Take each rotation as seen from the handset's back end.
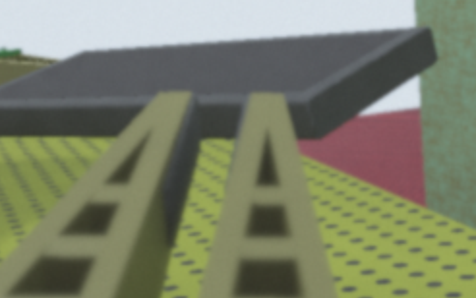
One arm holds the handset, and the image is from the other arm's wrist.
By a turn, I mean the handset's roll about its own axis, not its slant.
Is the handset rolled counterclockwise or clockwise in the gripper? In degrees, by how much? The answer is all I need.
12° clockwise
